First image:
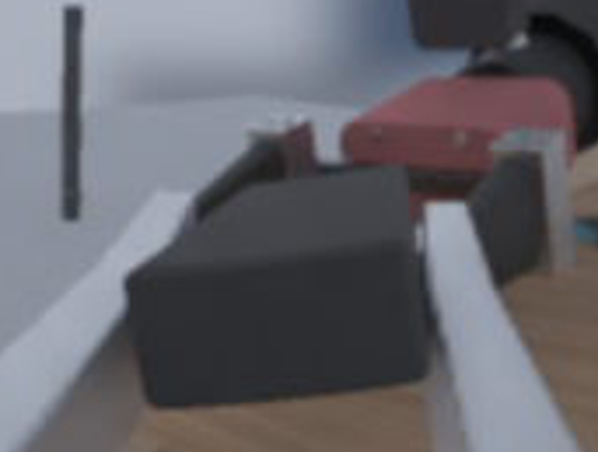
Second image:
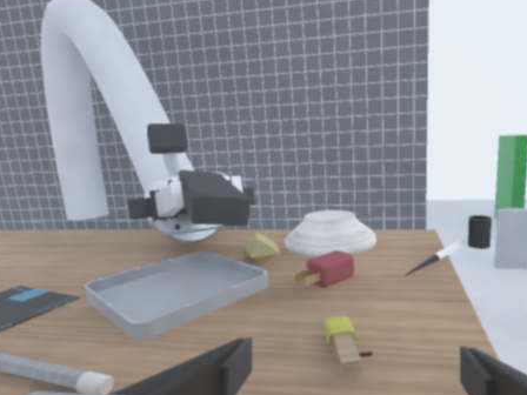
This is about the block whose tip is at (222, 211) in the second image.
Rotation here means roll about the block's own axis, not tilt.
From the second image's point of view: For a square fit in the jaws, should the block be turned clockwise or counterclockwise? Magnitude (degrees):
Counterclockwise, 10.8 degrees
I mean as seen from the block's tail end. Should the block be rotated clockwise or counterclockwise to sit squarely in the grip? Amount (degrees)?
Clockwise, 10.8 degrees
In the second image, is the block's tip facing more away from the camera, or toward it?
Toward
